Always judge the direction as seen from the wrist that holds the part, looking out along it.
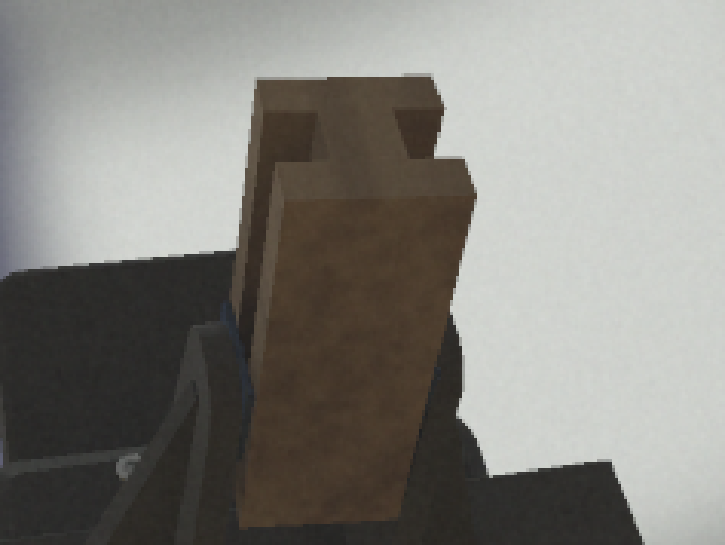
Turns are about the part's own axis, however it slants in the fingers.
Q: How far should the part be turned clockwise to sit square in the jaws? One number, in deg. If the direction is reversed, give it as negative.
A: 5
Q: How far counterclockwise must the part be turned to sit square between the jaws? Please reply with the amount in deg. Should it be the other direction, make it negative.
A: -5
